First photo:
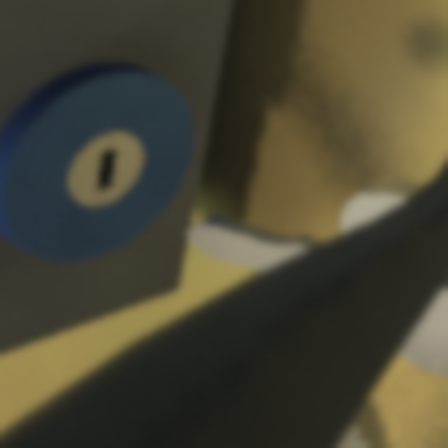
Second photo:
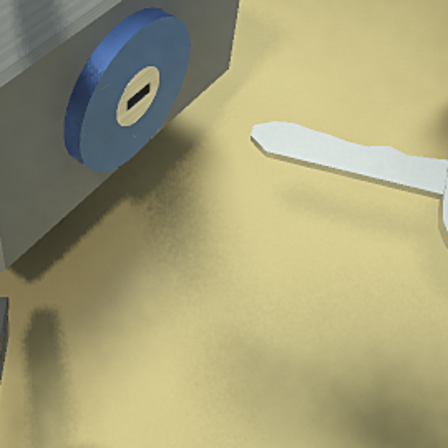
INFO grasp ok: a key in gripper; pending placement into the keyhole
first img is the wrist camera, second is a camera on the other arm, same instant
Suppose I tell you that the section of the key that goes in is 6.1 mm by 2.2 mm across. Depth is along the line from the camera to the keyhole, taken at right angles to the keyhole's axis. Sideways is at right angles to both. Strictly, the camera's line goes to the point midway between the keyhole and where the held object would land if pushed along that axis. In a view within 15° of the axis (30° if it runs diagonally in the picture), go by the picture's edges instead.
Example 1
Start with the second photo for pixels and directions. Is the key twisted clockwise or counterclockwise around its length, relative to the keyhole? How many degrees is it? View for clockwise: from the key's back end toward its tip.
counterclockwise, 18°

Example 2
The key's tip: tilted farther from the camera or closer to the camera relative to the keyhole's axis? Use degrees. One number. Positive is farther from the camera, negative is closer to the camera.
-12

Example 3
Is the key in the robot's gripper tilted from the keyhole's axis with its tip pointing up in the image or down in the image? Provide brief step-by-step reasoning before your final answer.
Tip at (252, 133)
20 mm back along its center line: (379, 163)
If it were straight, that would be at (364, 196)
The difference has a component of 37.1 px up in the image
At about 6.53 px/mm, that's 37.1 / 6.53 = 5.7 mm
Its back end leans asin(5.7 / 20) = 17° that way, so its tip points down in the image
Final answer: down
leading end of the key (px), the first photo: (195, 232)
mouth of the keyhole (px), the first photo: (106, 169)
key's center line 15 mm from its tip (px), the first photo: (275, 250)
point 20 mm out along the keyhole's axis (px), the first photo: (205, 232)
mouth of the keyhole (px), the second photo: (138, 96)
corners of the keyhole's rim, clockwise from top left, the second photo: (126, 101), (150, 81), (149, 92), (126, 111)
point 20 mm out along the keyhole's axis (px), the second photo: (231, 151)
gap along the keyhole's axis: 21.9 mm
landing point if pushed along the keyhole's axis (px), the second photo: (147, 73)
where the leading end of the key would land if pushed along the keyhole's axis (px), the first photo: (83, 161)

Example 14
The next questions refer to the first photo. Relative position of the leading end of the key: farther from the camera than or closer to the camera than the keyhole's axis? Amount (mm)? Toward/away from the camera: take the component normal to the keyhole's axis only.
closer, 4.5 mm

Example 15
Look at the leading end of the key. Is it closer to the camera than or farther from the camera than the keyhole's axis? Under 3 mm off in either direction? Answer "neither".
closer

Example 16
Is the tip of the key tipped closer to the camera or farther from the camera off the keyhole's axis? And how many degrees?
farther, 15°
